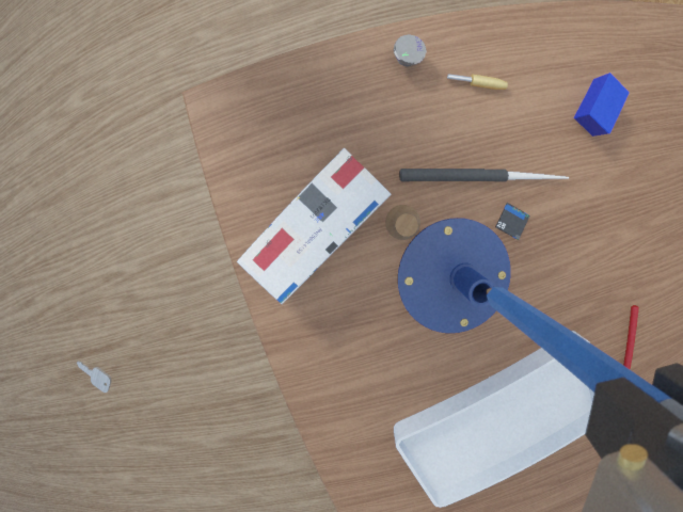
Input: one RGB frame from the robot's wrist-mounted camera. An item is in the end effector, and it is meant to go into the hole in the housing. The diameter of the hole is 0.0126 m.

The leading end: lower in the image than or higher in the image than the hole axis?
Higher

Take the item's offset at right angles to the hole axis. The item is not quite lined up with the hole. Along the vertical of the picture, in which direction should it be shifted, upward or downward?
Downward

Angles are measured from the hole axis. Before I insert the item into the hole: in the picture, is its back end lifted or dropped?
Lifted

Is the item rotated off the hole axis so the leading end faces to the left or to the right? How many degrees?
1° right

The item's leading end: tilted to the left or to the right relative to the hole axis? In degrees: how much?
1° right

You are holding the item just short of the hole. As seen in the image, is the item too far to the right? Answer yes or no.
No

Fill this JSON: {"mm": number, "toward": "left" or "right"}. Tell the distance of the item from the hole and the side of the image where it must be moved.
{"mm": 11.7, "toward": "right"}

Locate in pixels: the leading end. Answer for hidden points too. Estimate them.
[487, 290]

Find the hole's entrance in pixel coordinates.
[482, 293]

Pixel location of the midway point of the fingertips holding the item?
[634, 399]

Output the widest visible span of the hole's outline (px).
20

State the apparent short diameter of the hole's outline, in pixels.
18

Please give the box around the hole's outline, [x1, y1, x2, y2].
[472, 283, 491, 303]

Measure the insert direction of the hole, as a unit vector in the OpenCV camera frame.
[0.01, -0.19, 0.98]

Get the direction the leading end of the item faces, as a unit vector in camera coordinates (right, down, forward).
[0.03, -0.15, 0.99]

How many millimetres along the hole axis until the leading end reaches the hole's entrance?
38.0 mm

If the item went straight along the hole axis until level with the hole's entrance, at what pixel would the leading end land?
[466, 273]
